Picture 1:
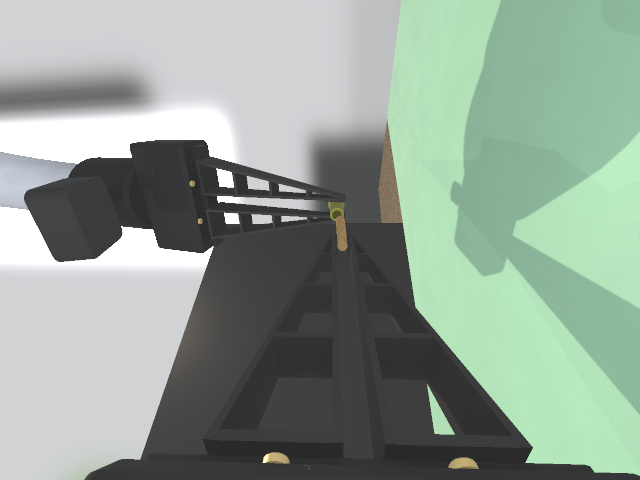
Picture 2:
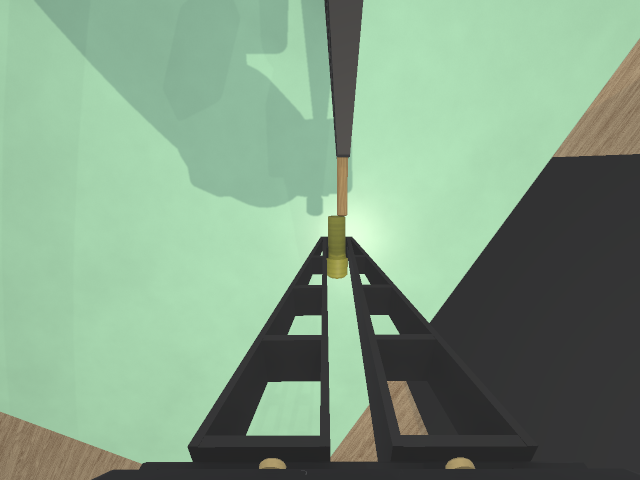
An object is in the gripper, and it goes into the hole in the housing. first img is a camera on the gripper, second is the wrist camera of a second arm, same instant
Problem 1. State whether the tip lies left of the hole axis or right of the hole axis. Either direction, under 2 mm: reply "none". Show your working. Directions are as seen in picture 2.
Tip at [342, 215], hole at [336, 216]
Gap along the axis ≈ 0.1 mm
Pushed straight in, it lands at [342, 215]
Its miss has a component of 5.7 px right
Scale that way ≈ 1.65 px/mm
Offset = 5.7 / 1.65 = 3.5 mm
=> right
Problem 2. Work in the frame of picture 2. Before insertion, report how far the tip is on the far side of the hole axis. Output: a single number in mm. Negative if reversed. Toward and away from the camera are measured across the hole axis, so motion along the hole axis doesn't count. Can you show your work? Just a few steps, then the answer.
Picture 2: tip at [342, 215], hole at [336, 216]
Picture 1: tip at [340, 219], hole at [337, 214]
Let g be the gap along the axis, d the offset away from picture 2's camera, and s the offset to the right in picture 2
s ≈ 3.5 mm
In picture 2 it looks 0.5 mm out along the axis: 0.99 g + 0.12 d = 0.5
In picture 1 it looks 2.2 mm across the axis (right is positive): 0.99 d - 0.12 s = 2.2
Solving: g = 0.2 mm, d = 2.6 mm
=> +2.6
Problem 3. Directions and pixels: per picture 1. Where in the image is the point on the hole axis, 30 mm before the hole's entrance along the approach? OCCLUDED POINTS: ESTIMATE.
[337, 230]
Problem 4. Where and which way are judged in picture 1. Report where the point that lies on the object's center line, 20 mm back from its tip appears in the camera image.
[341, 229]
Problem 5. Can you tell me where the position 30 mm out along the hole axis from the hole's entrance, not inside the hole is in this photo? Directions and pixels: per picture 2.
[336, 165]
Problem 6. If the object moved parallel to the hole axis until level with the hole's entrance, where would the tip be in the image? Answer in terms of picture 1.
[340, 219]
